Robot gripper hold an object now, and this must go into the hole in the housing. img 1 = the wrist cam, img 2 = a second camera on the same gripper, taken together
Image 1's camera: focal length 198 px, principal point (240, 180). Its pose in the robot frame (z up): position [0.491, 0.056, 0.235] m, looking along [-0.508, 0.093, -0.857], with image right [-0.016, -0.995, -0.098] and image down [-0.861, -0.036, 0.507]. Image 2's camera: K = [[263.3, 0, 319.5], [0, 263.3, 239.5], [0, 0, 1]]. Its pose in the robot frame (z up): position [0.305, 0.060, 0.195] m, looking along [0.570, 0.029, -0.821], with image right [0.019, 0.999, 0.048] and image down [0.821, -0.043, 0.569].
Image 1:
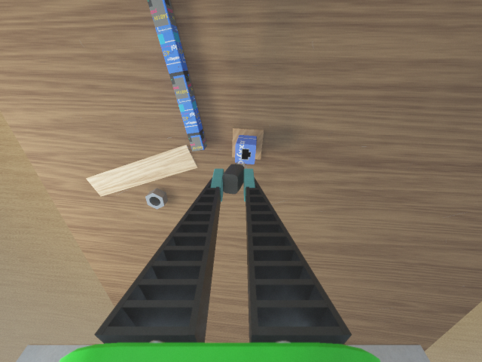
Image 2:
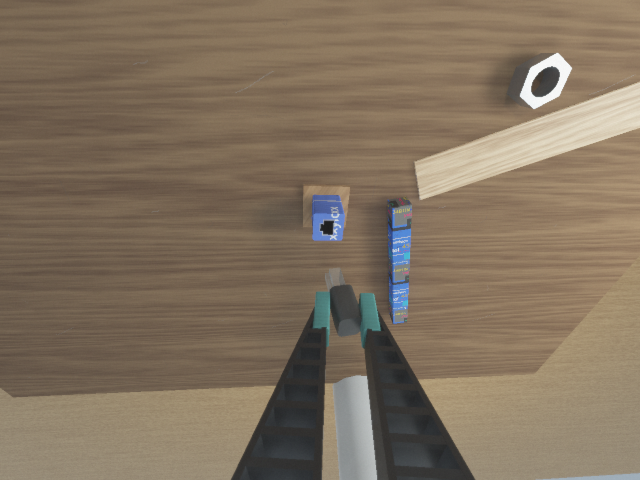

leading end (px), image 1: (241, 167)
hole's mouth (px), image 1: (245, 154)
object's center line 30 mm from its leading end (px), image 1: (232, 181)
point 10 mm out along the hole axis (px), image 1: (244, 158)
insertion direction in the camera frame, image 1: [0.10, -0.51, 0.86]
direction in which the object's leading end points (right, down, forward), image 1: [0.23, -0.41, 0.89]
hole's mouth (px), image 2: (328, 227)
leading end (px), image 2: (334, 274)
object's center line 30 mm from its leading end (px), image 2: (346, 317)
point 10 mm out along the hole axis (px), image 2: (329, 235)
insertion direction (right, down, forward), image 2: [-0.05, -0.57, 0.82]
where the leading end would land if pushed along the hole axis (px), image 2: (328, 234)
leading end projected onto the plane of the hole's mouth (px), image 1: (245, 149)
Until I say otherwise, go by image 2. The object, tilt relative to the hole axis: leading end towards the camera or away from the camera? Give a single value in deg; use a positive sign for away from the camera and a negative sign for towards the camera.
-6.8
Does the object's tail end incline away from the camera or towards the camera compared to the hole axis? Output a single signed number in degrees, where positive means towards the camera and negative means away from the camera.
-6.8
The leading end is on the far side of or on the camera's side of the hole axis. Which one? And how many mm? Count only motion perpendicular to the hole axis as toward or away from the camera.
far side, 6 mm
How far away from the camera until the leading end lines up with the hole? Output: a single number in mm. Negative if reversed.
-6
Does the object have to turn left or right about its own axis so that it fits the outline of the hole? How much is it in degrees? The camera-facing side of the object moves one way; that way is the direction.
right, 2.6 degrees
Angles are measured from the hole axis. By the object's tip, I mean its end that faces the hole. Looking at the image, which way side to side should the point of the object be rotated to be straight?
Right
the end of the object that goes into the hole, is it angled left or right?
left
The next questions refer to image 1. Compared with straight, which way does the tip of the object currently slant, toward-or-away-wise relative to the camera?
Away from the camera
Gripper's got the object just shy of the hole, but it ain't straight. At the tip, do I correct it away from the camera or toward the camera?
Toward
